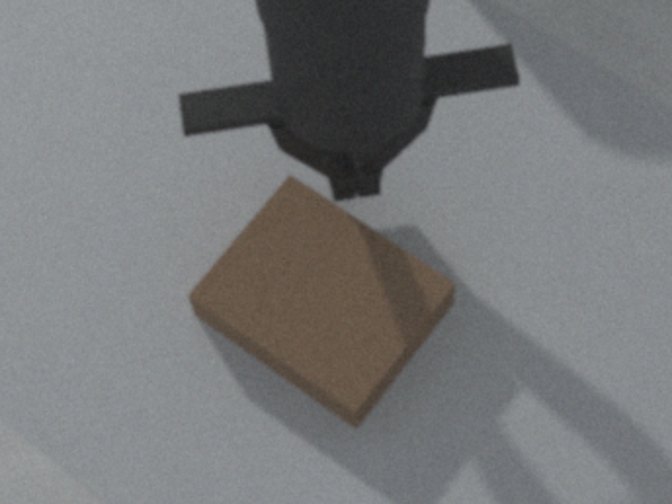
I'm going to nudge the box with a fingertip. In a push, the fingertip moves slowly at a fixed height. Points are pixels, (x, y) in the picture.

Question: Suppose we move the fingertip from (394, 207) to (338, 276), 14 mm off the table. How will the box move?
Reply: It slides along with almost no turn.

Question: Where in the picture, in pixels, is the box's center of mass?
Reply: (322, 299)
